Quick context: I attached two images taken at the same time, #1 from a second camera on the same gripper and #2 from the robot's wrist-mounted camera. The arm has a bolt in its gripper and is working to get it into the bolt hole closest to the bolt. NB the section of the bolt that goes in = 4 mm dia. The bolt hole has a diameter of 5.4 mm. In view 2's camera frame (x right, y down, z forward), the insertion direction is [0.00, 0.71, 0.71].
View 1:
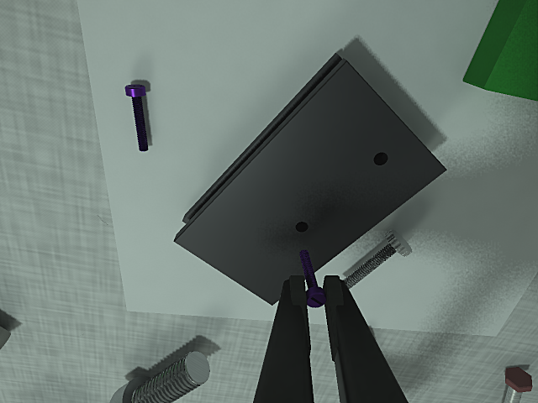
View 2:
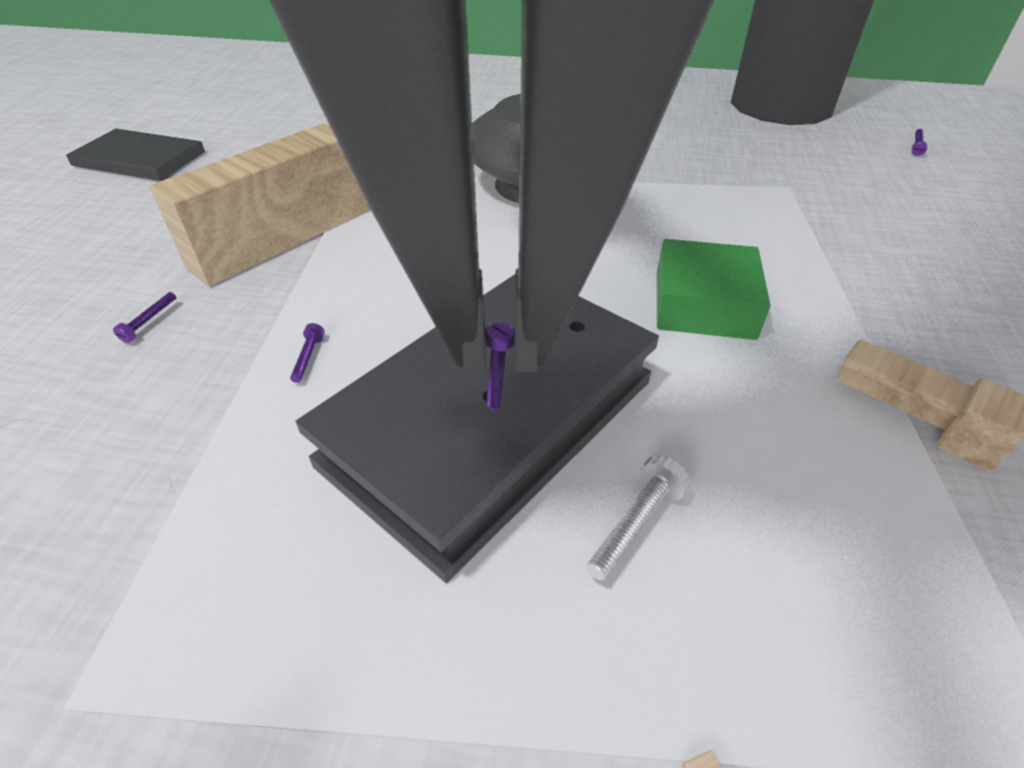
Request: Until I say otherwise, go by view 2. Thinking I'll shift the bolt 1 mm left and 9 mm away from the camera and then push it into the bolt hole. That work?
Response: Not yet. Swing the bolt's rear end 5° left, pivoting on its tip. Then make that move, and slide it straight in.
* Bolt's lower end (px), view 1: (303, 252)
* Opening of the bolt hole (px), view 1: (301, 227)
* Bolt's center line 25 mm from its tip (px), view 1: (315, 297)
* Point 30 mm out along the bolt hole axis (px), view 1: (308, 275)
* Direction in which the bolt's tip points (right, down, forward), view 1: [-0.08, -0.49, 0.87]
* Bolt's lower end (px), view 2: (493, 405)
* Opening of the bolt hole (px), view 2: (491, 395)
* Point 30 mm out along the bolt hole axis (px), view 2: (488, 316)
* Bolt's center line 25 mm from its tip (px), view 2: (499, 336)
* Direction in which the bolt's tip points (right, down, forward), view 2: [-0.08, 0.71, 0.70]
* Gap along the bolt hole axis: 6 mm
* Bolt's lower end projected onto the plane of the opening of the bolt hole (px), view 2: (494, 419)
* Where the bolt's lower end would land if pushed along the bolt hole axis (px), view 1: (302, 244)
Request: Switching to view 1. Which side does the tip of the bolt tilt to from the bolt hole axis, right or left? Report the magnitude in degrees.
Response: Left, 5°
